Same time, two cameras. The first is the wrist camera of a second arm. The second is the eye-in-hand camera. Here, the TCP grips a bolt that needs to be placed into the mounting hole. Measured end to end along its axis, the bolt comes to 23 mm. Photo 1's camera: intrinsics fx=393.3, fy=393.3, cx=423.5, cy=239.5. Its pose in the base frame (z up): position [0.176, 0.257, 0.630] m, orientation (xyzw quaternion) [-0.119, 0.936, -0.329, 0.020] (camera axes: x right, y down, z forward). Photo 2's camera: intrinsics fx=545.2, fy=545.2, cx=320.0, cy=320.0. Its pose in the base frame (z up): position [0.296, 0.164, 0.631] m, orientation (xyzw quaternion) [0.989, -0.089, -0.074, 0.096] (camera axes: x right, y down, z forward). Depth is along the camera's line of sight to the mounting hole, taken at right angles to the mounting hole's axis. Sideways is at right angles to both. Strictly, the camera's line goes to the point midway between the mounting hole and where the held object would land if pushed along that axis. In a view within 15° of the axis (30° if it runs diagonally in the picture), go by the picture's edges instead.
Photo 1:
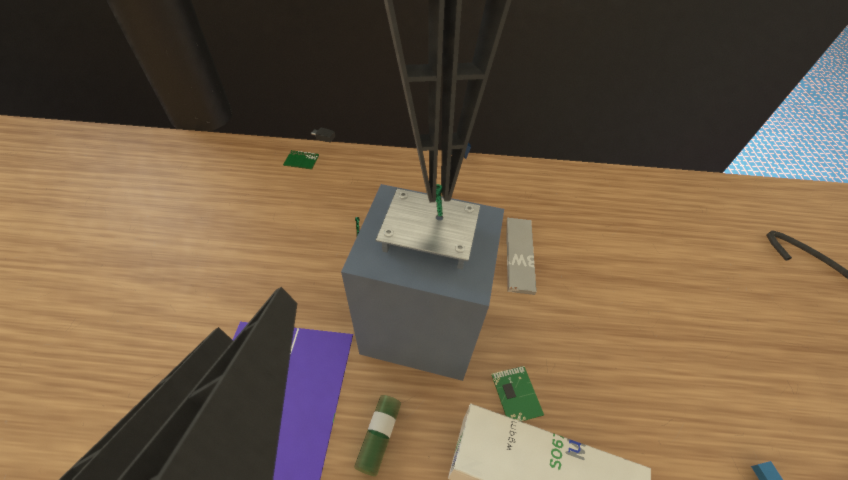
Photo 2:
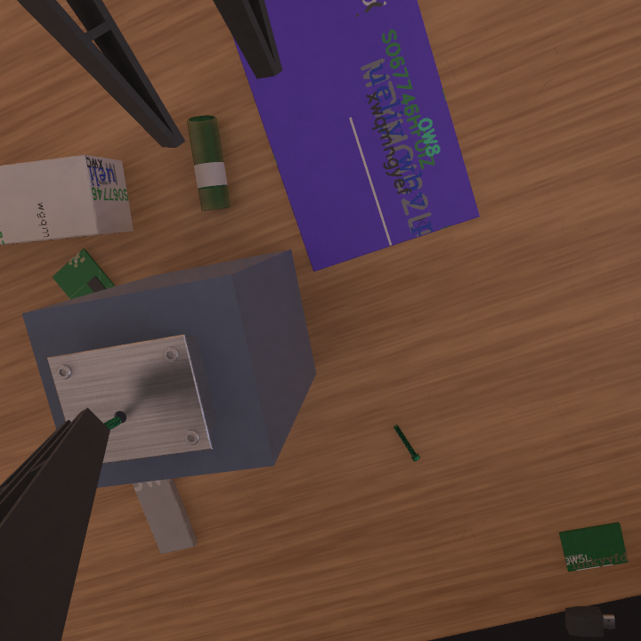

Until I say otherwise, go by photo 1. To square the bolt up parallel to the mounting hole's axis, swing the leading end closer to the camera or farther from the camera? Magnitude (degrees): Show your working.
If it were straight, the bolt would be seen about 42° from end-on
It's seen about 36° from end-on
Its back end leans 42 - 36 = 6° closer to the camera, so its leading end points farther from the camera
Answer: closer, 6°
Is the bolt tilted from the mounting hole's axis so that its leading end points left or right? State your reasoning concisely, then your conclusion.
Leading end at [440, 214]
20 mm back along its center line: [438, 190]
If it were straight, that would be at [443, 187]
The difference has a component of 4.6 px left
At about 1.98 px/mm, that's 4.6 / 1.98 = 2.3 mm
Its back end leans asin(2.3 / 20) = 7° that way, so its leading end points right
Answer: right
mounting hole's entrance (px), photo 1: [439, 217]
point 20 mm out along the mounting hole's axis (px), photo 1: [442, 191]
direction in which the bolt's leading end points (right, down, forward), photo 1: [0.09, 0.54, 0.84]
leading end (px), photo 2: [116, 421]
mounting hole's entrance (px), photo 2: [120, 417]
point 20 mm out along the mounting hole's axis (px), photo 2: [88, 442]
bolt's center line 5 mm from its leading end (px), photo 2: [110, 424]
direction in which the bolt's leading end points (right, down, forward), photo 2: [0.05, -0.06, 1.00]
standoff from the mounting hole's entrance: 2.3 mm
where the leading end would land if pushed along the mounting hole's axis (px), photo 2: [120, 418]
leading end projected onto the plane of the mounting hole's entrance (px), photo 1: [439, 217]
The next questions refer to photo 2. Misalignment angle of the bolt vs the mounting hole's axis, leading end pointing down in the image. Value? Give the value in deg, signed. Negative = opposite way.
+4
